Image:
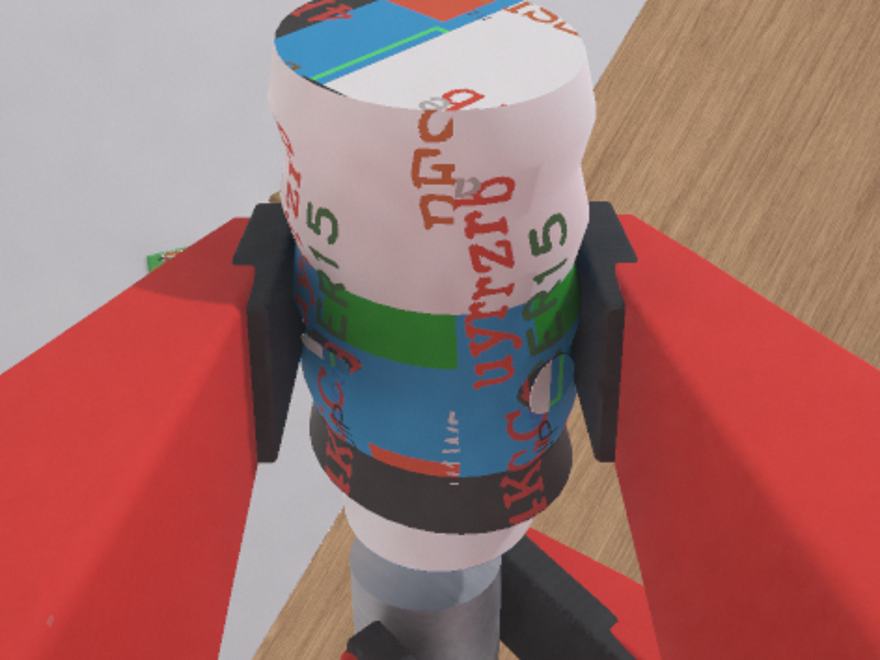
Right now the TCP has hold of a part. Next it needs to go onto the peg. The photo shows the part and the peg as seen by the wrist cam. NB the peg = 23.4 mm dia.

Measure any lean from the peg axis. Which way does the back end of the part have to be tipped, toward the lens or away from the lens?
Away from the lens
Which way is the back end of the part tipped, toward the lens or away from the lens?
Toward the lens
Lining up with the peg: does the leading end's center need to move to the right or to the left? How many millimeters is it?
2 mm left
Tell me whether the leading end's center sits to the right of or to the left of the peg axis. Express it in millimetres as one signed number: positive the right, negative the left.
2
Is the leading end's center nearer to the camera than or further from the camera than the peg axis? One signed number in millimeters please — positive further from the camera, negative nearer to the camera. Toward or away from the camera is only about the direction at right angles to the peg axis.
-1
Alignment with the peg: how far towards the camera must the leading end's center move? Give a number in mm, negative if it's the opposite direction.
-1
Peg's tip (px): (425,554)
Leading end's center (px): (440,496)
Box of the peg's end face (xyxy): [349, 504, 500, 610]
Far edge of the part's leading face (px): (438,430)
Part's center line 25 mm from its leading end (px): (436,367)
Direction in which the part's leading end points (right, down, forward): [0.04, 0.81, 0.58]
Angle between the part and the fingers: 77 deg
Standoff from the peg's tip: 13 mm
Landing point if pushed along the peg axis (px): (440,560)
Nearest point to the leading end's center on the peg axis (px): (423,490)
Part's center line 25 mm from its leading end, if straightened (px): (438,354)
